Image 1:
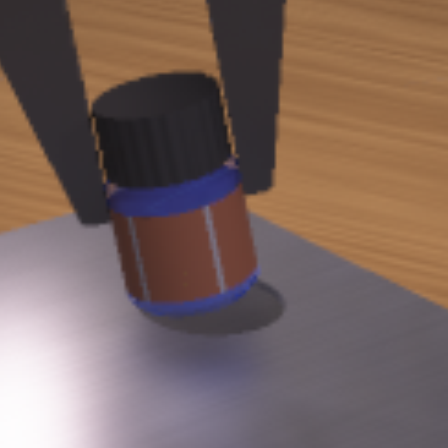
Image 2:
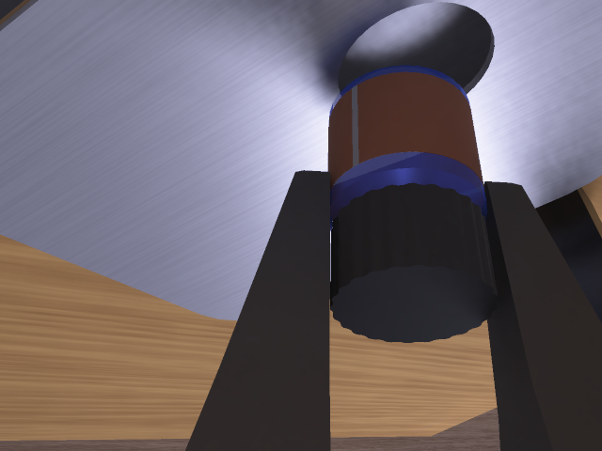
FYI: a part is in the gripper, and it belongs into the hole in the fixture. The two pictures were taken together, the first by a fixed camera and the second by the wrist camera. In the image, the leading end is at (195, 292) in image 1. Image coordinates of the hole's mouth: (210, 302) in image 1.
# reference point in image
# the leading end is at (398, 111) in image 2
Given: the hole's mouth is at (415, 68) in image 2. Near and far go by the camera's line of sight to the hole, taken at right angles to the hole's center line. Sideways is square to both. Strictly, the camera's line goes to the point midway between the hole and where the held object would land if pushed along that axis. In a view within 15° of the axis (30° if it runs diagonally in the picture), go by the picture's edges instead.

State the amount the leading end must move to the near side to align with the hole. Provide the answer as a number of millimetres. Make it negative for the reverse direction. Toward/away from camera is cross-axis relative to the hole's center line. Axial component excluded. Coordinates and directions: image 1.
-5.1
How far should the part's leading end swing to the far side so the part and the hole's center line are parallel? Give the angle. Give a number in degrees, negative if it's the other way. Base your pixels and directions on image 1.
1
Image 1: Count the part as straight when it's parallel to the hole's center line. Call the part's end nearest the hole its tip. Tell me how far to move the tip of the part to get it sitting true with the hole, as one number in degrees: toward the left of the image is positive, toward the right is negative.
12°
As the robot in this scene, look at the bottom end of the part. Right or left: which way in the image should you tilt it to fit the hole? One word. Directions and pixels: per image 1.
left
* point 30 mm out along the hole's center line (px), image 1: (216, 137)
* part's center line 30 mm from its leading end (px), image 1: (160, 125)
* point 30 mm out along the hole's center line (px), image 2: (476, 227)
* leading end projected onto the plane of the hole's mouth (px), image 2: (391, 92)
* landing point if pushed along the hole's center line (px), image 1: (194, 315)
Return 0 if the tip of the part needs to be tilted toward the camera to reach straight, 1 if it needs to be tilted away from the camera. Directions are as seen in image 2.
0
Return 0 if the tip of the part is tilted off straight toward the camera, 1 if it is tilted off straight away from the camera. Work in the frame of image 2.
1
